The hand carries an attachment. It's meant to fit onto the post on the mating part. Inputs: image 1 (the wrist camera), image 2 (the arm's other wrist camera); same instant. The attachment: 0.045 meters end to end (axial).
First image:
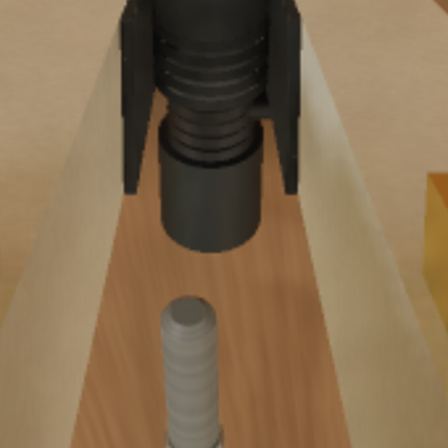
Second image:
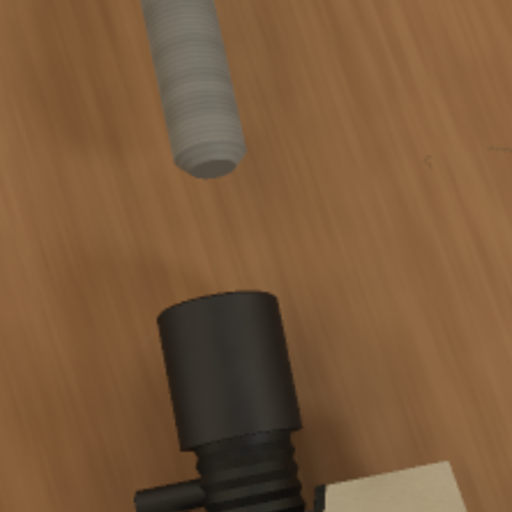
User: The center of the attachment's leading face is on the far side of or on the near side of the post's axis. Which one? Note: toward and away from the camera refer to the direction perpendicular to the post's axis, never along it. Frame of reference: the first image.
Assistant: far side

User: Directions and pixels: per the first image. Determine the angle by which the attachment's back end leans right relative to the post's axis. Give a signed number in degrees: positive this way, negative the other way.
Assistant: 1

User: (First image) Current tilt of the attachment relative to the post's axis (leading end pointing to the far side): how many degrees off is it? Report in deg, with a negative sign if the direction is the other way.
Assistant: 0
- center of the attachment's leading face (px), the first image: (210, 216)
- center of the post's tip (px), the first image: (188, 311)
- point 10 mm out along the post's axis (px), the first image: (185, 262)
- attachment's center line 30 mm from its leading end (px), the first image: (210, 39)
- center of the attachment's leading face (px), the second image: (217, 307)
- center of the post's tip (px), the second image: (213, 169)
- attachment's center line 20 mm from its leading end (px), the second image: (250, 481)
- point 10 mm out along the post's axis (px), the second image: (231, 256)
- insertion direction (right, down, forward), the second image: [-0.22, -0.97, 0.09]
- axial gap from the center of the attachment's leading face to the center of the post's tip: 14.0 mm
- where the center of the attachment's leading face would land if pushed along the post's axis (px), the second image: (192, 190)
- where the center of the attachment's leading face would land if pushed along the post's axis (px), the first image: (212, 285)

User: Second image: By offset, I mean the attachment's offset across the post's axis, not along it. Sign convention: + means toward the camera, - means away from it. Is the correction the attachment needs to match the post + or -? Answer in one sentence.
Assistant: The correction is +.

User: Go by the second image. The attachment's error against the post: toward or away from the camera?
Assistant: Away
